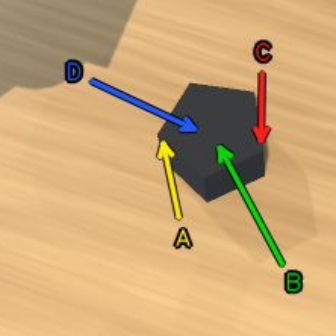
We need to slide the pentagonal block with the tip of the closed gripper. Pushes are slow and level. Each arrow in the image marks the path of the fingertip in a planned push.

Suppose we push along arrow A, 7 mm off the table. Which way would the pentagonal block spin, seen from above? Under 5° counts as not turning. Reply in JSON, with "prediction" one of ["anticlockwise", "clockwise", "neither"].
{"prediction": "clockwise"}
